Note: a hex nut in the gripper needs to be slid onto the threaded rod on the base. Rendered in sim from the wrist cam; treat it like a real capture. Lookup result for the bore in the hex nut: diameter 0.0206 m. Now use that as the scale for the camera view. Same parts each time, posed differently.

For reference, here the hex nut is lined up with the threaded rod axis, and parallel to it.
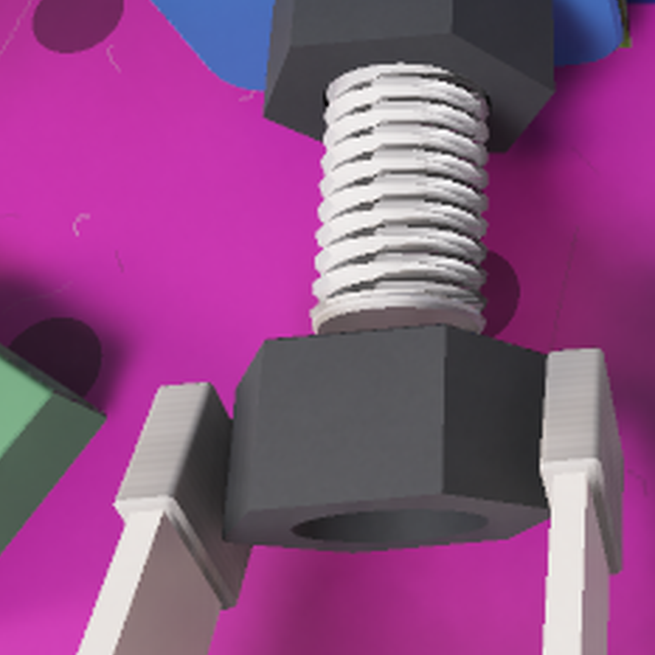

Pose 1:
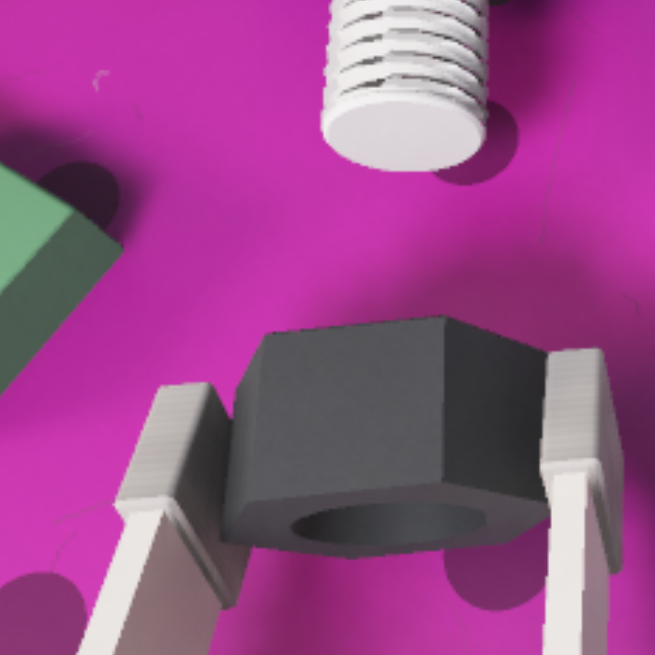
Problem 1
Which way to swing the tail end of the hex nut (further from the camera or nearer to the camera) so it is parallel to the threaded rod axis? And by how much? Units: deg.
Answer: Further, 1 deg

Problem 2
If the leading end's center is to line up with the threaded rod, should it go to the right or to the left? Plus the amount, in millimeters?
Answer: Left, 0.5 mm

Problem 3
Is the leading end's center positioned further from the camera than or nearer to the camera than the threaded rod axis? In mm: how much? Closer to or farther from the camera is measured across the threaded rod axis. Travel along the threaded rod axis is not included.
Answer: Further, 4.0 mm
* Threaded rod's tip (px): (404, 138)
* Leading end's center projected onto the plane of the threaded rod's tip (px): (408, 153)
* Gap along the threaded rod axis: 27.9 mm

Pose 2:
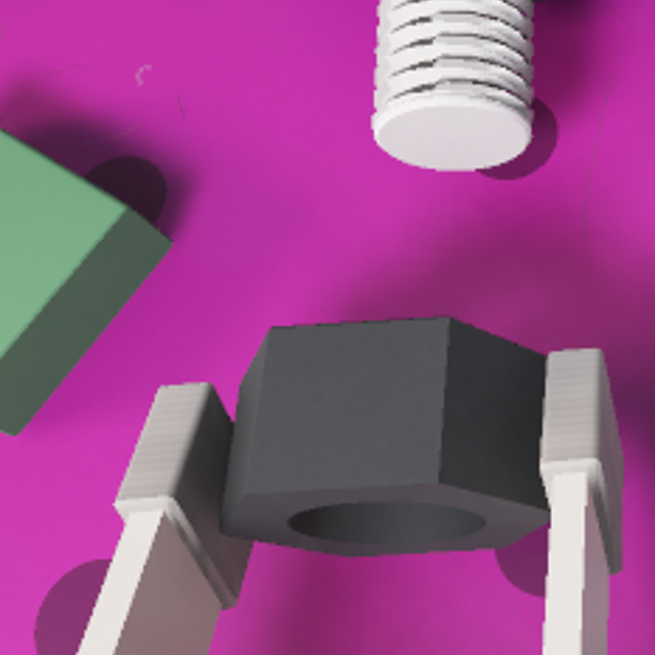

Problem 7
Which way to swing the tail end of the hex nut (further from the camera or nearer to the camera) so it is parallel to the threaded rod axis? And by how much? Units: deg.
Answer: Further, 3 deg

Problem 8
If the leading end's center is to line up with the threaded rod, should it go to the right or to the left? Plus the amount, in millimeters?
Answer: Right, 5.3 mm

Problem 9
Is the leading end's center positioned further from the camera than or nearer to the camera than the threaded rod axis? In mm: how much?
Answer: Further, 1.6 mm
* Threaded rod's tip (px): (454, 139)
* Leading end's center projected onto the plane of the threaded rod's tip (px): (410, 144)
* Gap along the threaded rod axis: 28.8 mm

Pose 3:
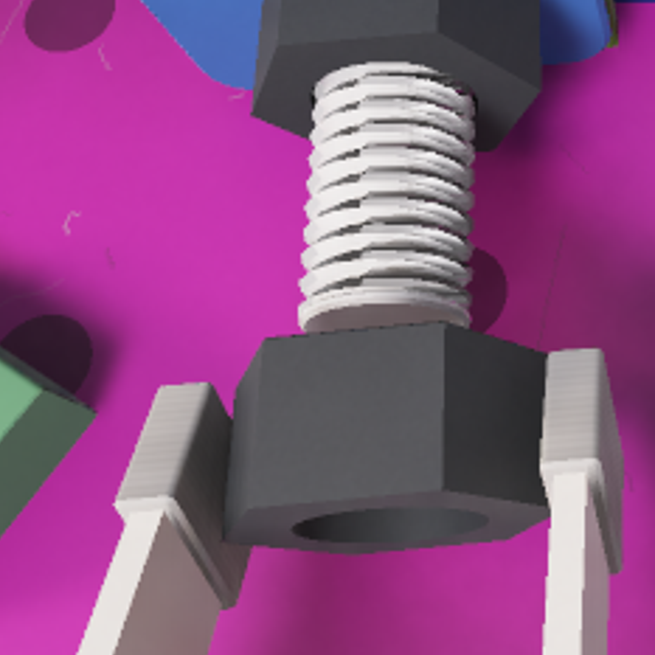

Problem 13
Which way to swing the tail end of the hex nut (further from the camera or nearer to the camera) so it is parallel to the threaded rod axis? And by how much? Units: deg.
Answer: Further, 1 deg

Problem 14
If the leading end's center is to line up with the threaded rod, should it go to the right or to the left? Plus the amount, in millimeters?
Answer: Left, 1.5 mm

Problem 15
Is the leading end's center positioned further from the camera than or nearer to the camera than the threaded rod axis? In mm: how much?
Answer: Nearer, 1.2 mm
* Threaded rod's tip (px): (386, 328)
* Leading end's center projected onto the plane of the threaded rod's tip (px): (399, 325)
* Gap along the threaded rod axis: 5.5 mm

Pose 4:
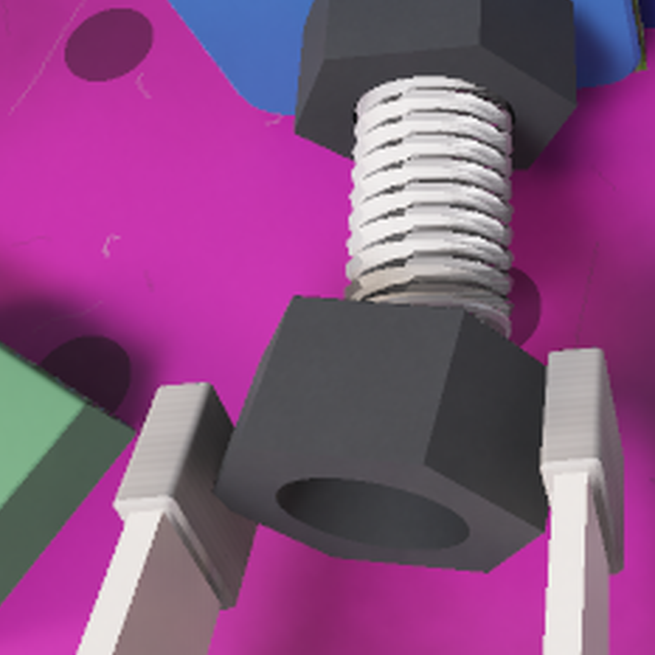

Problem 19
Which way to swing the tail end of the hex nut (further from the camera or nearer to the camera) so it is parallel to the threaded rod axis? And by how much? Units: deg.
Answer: Further, 6 deg

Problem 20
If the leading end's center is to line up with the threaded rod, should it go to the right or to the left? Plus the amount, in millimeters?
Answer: Right, 1.3 mm

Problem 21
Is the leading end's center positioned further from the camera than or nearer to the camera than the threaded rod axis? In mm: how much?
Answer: Nearer, 1.8 mm
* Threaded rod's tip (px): (428, 336)
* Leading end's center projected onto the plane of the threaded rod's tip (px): (417, 331)
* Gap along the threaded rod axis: 4.8 mm

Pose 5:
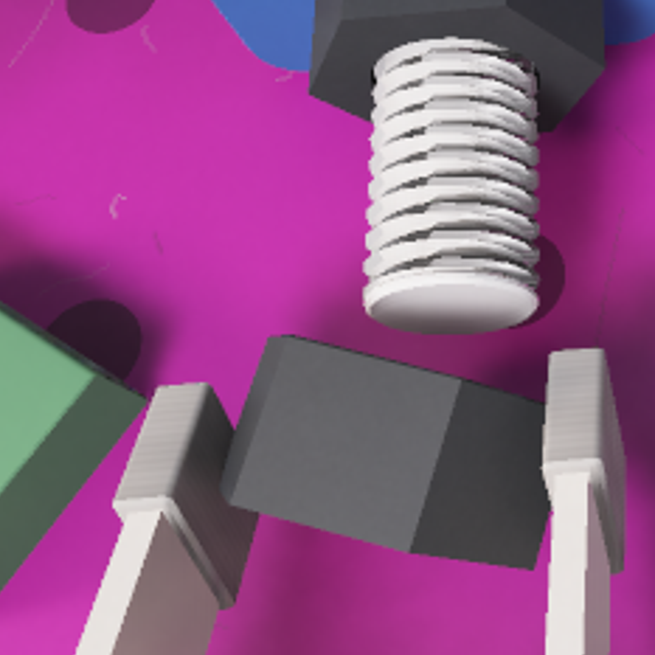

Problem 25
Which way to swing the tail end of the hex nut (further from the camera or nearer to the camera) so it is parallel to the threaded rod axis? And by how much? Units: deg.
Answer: Nearer, 13 deg

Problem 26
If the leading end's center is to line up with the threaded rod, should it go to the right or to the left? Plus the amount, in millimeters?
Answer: Right, 3.3 mm

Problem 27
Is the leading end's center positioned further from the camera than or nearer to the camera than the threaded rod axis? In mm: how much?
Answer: Further, 3.5 mm
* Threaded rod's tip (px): (452, 310)
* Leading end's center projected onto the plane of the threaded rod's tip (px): (422, 320)
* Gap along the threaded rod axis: 6.2 mm

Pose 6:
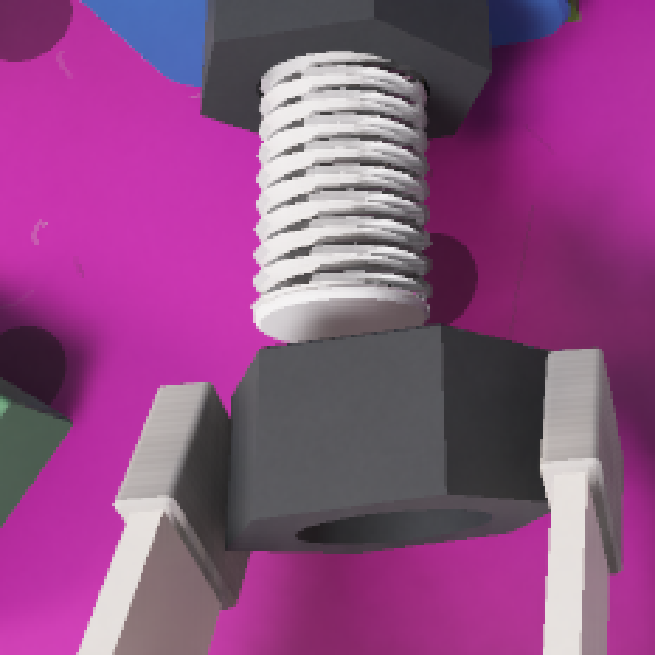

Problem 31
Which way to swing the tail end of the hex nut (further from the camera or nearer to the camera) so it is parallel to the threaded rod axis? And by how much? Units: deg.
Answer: 0 deg

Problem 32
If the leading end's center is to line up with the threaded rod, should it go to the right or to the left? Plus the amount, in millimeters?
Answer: Left, 5.5 mm
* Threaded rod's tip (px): (344, 323)
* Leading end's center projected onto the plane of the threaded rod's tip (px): (393, 320)
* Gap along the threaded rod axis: 6.0 mm

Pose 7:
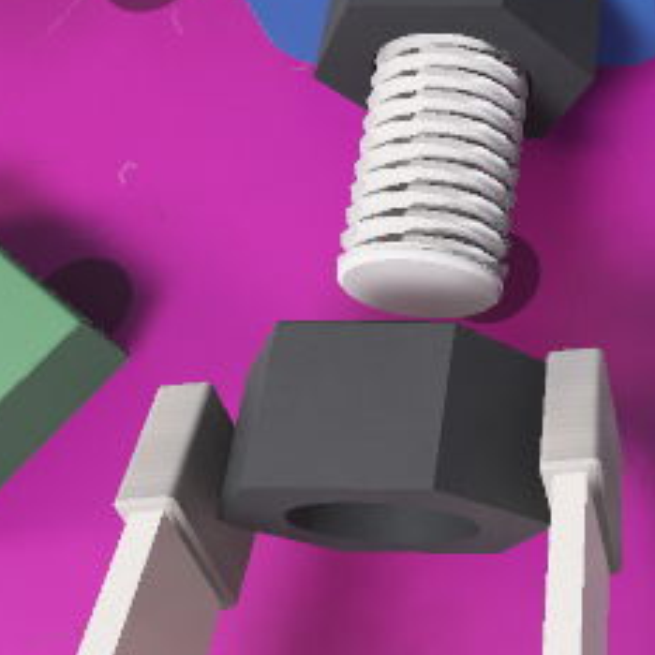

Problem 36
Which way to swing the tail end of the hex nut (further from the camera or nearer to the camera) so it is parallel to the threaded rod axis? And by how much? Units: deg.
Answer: 0 deg

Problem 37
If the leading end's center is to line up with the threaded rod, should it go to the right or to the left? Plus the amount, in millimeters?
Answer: 0.0 mm

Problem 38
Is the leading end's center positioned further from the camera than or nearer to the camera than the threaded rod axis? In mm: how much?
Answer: Nearer, 0.2 mm
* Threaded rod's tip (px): (420, 290)
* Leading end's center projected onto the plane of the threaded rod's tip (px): (419, 289)
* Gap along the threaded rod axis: 9.9 mm
